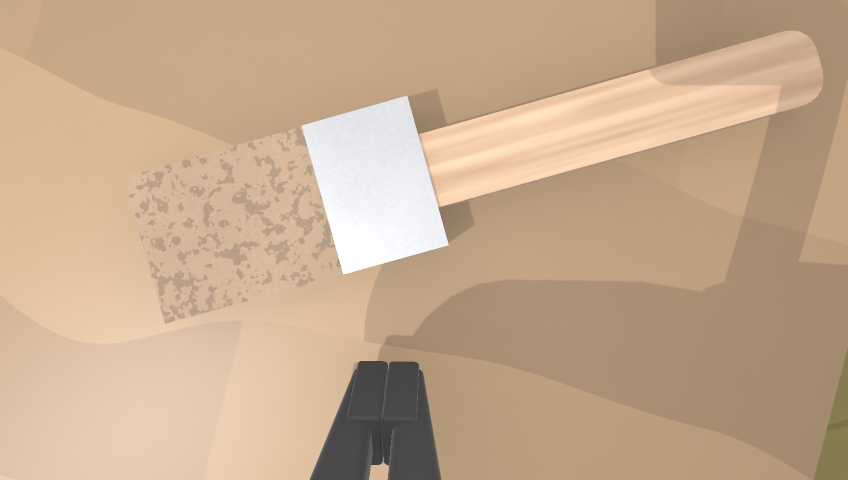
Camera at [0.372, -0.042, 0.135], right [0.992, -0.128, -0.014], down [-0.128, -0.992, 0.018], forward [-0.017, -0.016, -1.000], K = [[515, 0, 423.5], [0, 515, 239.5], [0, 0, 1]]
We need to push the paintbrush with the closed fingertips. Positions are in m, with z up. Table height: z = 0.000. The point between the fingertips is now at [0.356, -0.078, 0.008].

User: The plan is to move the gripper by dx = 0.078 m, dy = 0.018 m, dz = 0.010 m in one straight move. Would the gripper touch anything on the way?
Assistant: No
